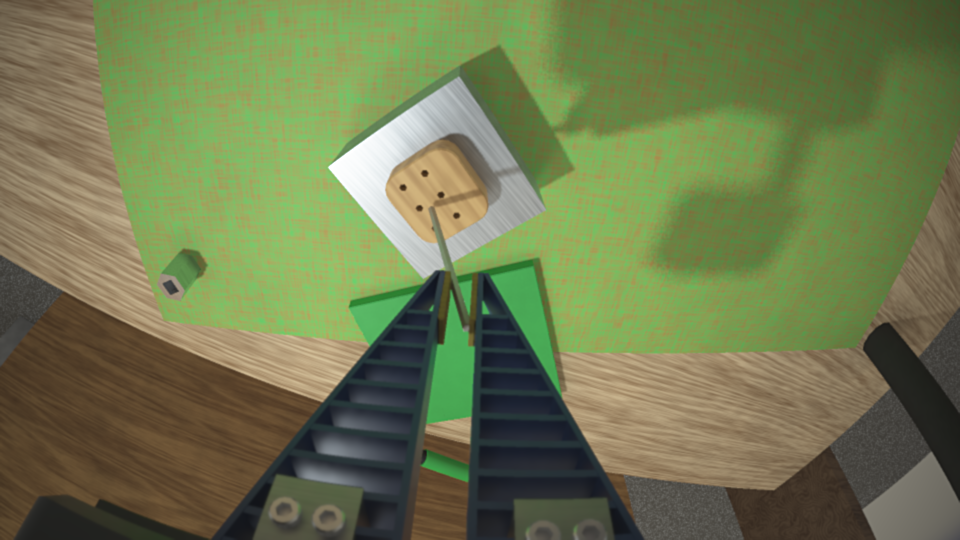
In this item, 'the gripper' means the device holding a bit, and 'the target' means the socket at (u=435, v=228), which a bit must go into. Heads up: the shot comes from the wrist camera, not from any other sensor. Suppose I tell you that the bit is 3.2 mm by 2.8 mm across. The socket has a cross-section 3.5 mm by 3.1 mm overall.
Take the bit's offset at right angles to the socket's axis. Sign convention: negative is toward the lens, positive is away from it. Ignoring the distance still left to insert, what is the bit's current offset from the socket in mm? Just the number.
-11.0

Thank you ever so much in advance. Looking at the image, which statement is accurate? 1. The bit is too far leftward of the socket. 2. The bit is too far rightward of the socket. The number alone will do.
1

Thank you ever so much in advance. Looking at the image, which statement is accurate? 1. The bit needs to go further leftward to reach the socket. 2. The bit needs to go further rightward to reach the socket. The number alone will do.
2

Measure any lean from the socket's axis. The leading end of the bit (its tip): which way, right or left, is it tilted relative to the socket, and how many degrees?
Left, 11°
